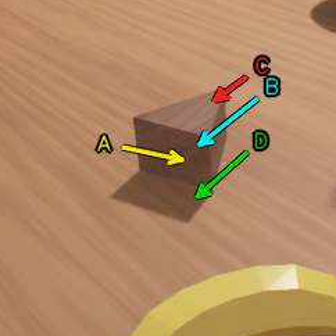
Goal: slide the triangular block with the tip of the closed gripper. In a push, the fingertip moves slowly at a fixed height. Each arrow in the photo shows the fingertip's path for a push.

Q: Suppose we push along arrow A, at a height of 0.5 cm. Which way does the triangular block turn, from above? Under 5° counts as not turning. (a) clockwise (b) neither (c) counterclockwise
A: c
